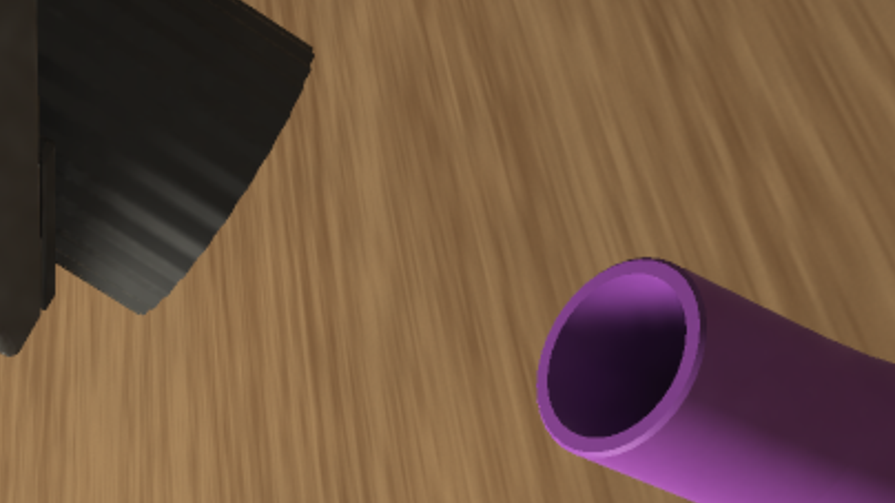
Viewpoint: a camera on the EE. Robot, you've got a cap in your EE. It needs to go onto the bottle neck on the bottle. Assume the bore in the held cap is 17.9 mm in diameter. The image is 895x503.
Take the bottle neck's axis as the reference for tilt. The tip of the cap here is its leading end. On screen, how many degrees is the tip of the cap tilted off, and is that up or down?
8.5°, down
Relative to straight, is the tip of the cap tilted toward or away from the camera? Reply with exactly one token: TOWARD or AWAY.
TOWARD
